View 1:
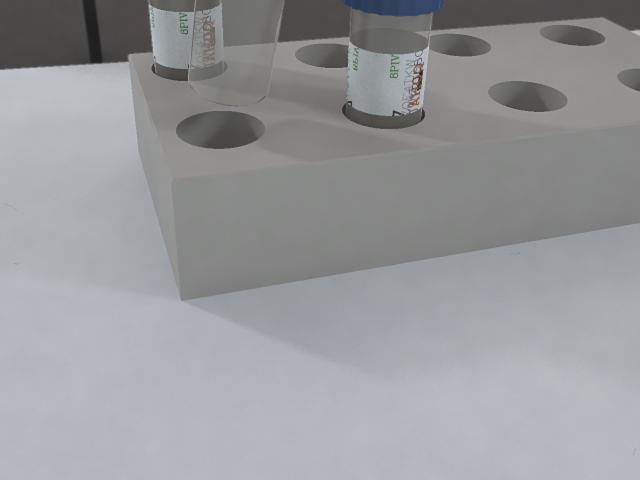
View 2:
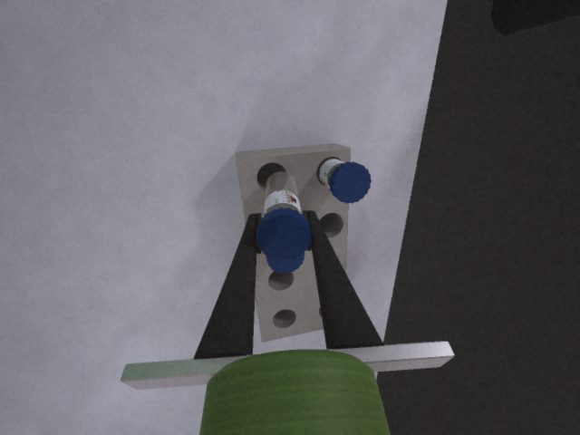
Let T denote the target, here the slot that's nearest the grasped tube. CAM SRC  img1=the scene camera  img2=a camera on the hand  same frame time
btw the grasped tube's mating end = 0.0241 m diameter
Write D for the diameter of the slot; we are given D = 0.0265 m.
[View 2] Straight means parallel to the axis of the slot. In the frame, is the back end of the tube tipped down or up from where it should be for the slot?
down
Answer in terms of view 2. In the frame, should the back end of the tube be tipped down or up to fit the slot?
up
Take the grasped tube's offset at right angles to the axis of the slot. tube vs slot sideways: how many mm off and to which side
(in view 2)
5 mm, right
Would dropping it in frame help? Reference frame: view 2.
No
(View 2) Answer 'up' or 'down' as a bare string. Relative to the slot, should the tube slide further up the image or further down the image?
up
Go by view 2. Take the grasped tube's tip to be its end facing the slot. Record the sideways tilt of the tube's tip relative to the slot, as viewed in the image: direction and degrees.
Right, 9°
